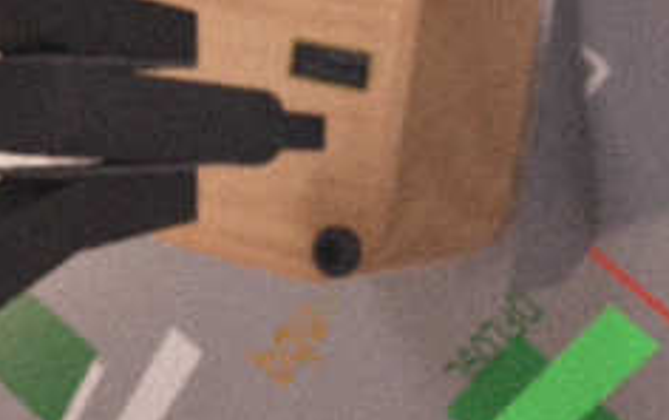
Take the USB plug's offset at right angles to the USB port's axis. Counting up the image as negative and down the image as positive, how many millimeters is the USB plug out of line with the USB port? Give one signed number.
+8.6 mm
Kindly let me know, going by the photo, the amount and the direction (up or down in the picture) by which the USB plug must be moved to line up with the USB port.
Up, 8.6 mm
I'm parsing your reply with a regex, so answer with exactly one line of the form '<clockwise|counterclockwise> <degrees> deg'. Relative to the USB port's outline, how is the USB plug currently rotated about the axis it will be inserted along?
counterclockwise 10 deg
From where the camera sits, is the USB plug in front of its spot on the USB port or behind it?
in front
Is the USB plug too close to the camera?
Yes.
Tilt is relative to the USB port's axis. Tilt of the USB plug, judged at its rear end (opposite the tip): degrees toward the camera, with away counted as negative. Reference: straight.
2°
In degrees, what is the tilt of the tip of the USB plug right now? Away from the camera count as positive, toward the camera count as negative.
+2°
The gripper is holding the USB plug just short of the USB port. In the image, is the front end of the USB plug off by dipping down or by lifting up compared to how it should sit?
down
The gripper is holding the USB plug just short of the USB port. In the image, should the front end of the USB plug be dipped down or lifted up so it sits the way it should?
up
